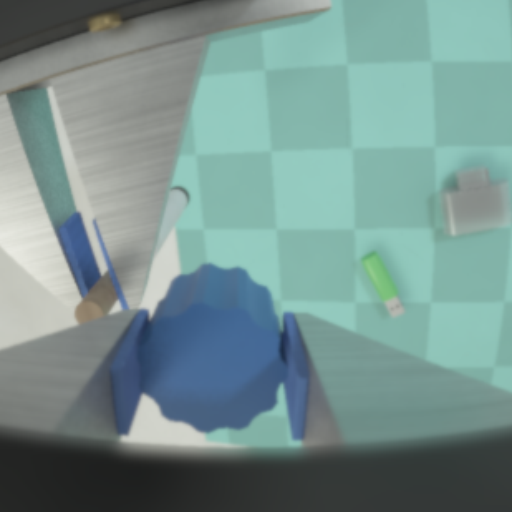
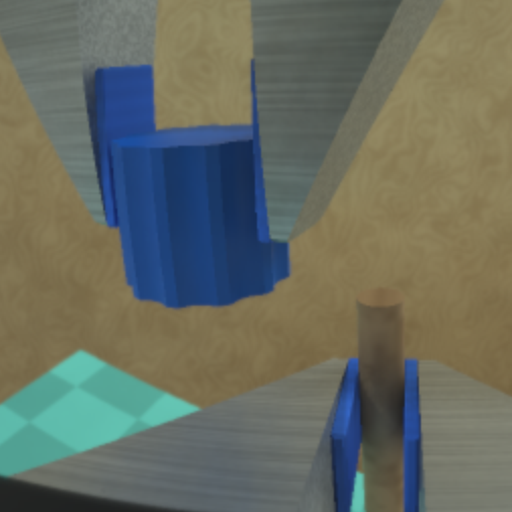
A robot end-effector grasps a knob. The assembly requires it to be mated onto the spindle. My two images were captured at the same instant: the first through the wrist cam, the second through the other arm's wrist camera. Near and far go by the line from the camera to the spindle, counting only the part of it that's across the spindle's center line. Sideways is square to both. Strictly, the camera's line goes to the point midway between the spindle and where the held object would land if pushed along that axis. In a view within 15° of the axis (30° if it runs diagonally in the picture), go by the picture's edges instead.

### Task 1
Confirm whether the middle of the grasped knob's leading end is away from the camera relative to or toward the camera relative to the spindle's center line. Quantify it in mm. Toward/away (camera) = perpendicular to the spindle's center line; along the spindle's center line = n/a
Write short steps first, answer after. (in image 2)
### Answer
Image 2: leading end at (208, 274), spindle at (380, 296)
Image 1: leading end at (217, 321), spindle at (88, 315)
Let g be the gap along the axis, d the offset away from image 2's camera, and s the offset to the right in image 2
s ≈ -20.4 mm
In image 2 it looks 2.7 mm out along the axis: 0.92 g + 0.38 d + 0.07 s = 2.7
In image 1 it looks 18.0 mm across the axis (right is positive): 0.9 d - 0.44 s = 18.0
Solving: g = 0.3 mm, d = 10.0 mm
Final answer: Away, 10.0 mm
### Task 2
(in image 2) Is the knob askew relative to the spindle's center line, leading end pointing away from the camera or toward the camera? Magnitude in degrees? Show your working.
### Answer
If it were straight, the knob would be seen about 70° from end-on
It's seen about 70° from end-on
Its rear end leans 70 - 70 = 0°
Final answer: 0 degrees
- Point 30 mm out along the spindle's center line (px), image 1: (21, 409)
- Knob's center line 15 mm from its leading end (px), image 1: (212, 363)
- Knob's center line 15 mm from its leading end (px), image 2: (198, 156)
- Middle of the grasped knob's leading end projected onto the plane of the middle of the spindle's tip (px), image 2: (208, 276)
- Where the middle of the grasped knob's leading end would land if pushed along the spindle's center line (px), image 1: (217, 321)
